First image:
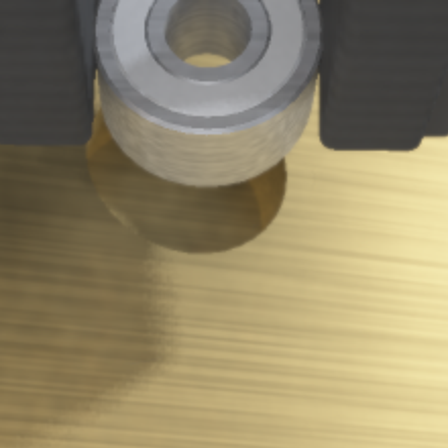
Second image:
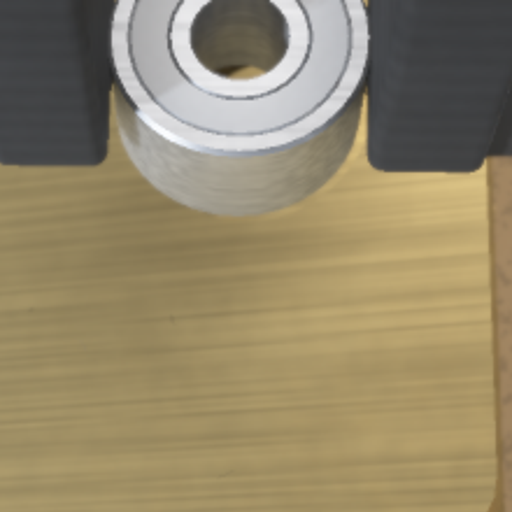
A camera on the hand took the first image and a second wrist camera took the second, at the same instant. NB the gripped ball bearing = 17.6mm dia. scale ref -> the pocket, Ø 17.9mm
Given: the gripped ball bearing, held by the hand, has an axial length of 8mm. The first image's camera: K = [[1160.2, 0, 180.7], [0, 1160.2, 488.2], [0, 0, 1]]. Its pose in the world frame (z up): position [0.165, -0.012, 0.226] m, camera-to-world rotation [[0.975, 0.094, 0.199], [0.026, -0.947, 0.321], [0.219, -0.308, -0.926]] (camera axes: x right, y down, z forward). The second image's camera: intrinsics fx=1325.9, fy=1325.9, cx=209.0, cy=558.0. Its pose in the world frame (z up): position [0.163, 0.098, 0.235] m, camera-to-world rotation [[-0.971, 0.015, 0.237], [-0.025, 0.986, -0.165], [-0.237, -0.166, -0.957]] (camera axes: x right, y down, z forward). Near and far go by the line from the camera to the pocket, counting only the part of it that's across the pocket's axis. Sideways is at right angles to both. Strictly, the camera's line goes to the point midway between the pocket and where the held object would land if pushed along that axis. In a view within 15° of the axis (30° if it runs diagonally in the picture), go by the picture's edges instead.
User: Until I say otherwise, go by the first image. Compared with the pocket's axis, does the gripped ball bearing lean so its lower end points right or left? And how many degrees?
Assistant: 11 degrees right
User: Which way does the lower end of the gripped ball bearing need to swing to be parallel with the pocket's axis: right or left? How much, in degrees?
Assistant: 11 degrees left
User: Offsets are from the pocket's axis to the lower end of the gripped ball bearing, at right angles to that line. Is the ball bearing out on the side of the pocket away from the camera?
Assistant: Yes
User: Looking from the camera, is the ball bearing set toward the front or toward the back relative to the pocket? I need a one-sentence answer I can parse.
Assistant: It is set toward the back.
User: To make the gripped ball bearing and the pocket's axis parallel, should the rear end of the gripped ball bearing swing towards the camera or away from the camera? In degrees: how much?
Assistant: 8 degrees away
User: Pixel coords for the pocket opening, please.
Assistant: (188, 162)
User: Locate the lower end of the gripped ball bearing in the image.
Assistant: (206, 89)
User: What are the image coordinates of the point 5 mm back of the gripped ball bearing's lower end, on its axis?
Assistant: (207, 52)
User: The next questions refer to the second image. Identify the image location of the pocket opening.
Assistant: (256, 112)
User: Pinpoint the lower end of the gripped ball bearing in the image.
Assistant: (238, 105)
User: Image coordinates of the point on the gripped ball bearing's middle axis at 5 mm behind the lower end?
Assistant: (239, 63)
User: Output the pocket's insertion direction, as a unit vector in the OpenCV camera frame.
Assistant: [0.24, 0.17, 0.96]
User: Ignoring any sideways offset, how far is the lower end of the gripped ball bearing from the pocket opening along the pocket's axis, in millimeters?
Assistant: 6.3 mm
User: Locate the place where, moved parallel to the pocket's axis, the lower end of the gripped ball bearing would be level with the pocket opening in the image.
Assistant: (256, 145)
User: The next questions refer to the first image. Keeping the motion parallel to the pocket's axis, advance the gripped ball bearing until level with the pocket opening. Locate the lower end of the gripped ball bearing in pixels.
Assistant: (189, 134)
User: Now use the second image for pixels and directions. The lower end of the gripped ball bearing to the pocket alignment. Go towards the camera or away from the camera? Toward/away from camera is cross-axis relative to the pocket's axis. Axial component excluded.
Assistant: Away
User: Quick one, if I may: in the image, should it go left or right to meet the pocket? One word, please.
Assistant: right
